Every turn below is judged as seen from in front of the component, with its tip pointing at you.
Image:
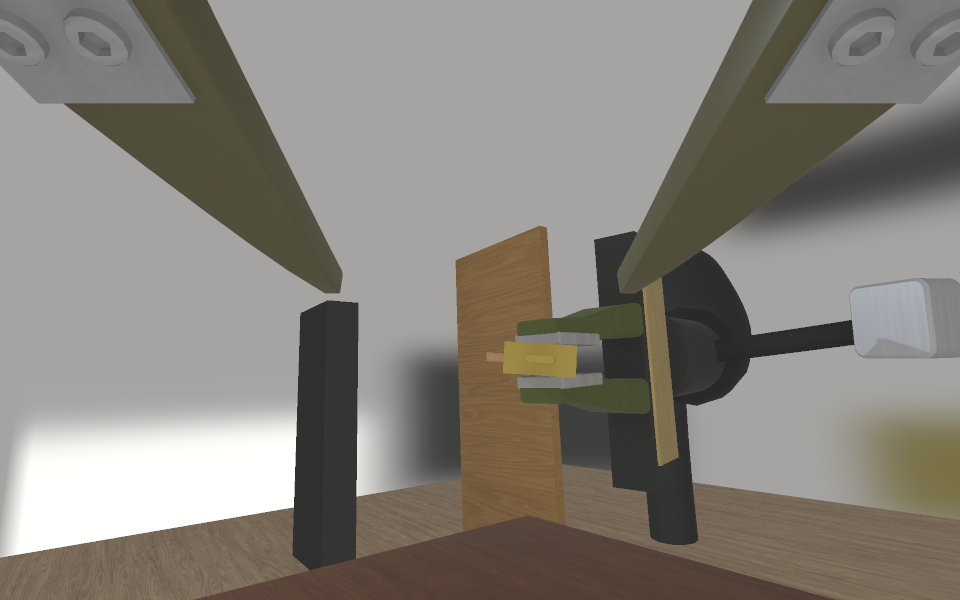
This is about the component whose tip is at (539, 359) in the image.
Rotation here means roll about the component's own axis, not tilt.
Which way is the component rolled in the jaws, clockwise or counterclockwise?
clockwise
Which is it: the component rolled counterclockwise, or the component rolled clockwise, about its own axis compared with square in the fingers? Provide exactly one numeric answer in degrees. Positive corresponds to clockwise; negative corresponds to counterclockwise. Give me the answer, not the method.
6
